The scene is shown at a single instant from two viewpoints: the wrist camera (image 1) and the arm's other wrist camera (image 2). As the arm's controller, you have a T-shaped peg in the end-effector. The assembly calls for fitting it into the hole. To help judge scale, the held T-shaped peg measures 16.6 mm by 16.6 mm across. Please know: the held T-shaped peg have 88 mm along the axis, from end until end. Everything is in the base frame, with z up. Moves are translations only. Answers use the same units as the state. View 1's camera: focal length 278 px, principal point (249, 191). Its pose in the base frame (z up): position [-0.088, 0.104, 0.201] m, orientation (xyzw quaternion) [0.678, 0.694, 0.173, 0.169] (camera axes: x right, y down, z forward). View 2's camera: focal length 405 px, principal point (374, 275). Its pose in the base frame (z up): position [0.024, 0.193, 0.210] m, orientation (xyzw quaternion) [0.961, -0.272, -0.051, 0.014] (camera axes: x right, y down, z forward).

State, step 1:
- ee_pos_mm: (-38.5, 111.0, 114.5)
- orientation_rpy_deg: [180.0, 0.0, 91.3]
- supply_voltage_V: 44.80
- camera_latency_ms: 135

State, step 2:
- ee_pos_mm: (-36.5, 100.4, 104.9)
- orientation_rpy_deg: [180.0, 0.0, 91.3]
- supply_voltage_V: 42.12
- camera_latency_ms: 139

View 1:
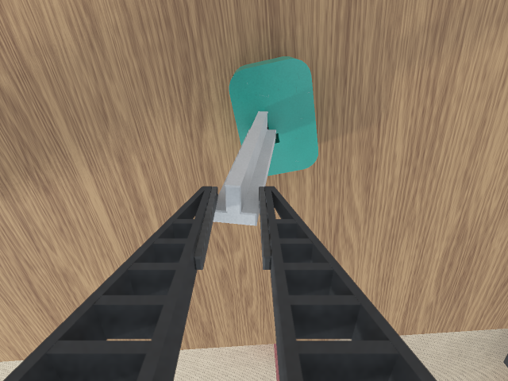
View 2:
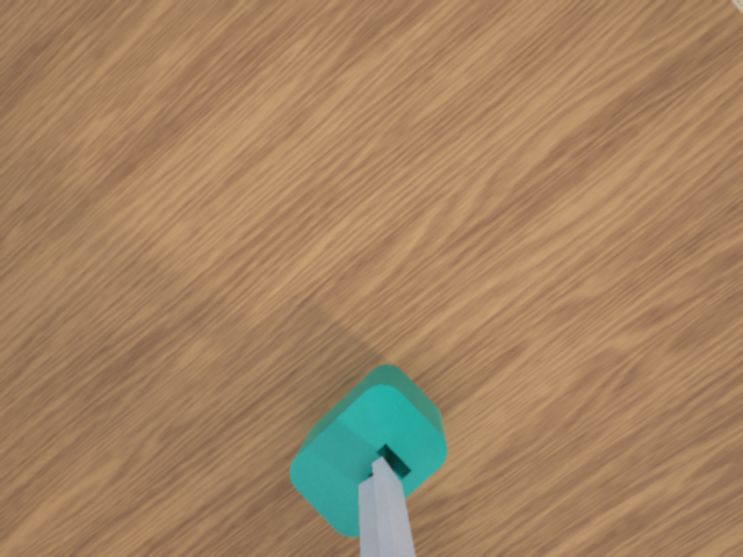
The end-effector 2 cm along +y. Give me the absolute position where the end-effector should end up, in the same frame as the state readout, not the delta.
(-36.5, 120.4, 104.9)

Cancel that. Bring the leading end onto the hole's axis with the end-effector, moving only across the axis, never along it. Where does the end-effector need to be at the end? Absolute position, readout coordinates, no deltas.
(-31.2, 101.6, 104.9)

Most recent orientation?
[180.0, 0.0, 91.3]

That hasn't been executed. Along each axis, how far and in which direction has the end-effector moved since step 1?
(2.0, -10.6, -9.6)
